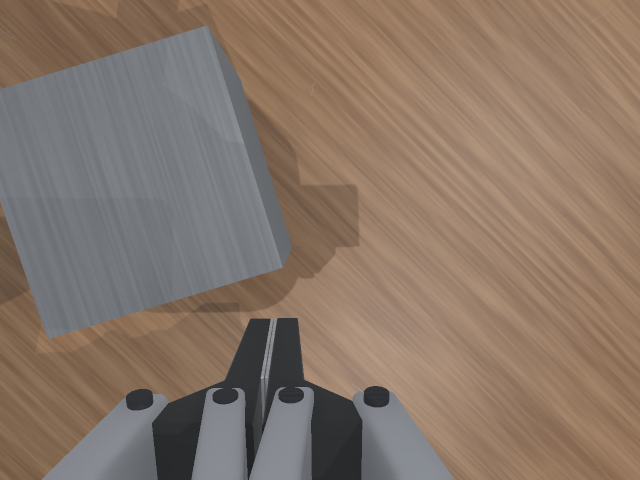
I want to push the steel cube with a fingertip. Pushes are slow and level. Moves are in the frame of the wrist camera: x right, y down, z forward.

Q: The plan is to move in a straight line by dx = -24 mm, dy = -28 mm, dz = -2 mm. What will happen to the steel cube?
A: It slides along with almost no turn.
